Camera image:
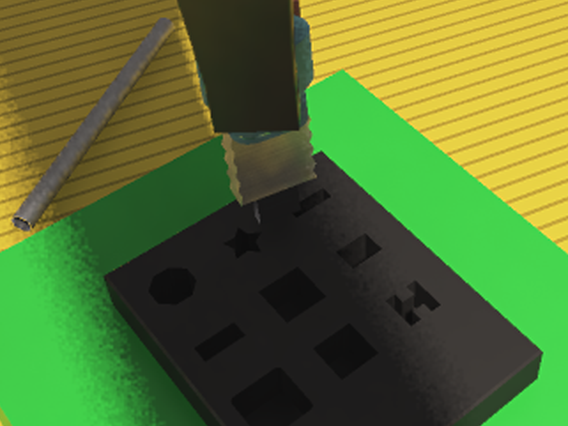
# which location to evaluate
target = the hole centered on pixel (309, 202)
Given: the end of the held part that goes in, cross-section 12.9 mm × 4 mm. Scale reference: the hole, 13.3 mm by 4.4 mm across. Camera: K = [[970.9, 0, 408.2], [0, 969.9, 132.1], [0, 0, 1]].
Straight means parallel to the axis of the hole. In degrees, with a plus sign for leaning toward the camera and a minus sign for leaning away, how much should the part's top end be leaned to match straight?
+5.3°
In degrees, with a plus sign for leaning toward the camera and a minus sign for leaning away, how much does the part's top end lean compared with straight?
-5.3°
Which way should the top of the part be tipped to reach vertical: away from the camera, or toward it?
toward
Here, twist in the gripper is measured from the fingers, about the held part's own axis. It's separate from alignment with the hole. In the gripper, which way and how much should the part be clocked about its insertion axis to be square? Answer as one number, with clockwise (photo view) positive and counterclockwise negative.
25.7°
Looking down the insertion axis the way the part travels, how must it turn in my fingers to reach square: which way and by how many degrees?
Clockwise, 25.7 degrees
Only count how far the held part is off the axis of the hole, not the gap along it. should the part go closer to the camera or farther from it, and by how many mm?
farther from the camera, 5.2 mm
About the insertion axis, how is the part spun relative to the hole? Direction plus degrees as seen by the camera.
CW 11.5°
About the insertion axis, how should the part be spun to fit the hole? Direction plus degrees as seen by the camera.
CCW 11.5°
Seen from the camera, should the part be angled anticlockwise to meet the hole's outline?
Yes
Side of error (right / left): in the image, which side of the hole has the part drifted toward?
Left
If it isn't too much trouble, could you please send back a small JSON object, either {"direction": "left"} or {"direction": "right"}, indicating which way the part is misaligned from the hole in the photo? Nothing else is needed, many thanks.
{"direction": "left"}
